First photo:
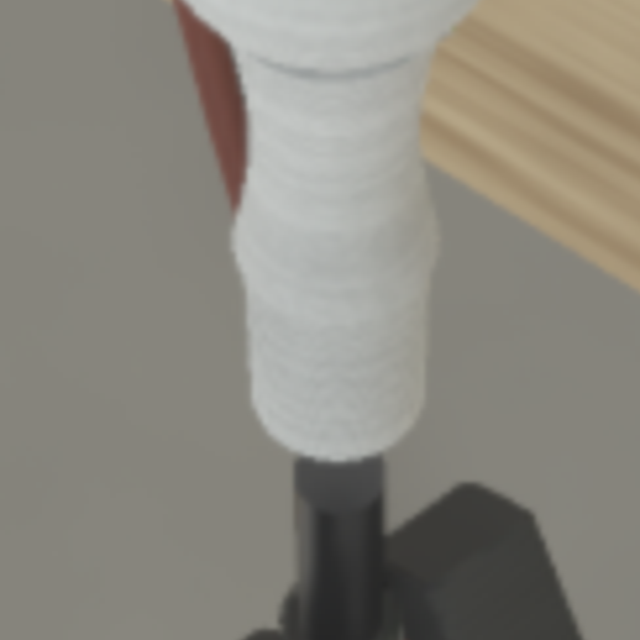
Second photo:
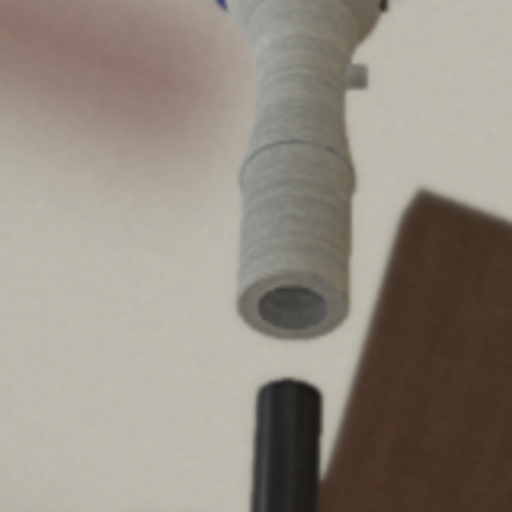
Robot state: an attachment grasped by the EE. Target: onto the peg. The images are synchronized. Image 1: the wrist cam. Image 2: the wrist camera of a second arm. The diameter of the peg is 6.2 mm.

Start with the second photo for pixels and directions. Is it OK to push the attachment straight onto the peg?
Yes. It's lined up and straight, so slide it straight on.
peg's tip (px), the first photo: (339, 473)
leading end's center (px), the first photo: (338, 388)
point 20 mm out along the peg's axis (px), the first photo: (337, 302)
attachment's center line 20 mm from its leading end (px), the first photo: (336, 198)
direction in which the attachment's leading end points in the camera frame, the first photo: [-0.01, 0.59, 0.81]
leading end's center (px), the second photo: (292, 308)
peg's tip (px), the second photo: (289, 398)
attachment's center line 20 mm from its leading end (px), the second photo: (298, 153)
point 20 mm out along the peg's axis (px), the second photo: (295, 231)
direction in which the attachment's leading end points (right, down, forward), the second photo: [0.00, 0.80, -0.60]
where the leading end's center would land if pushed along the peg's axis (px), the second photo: (289, 398)
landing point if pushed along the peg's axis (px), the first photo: (339, 473)
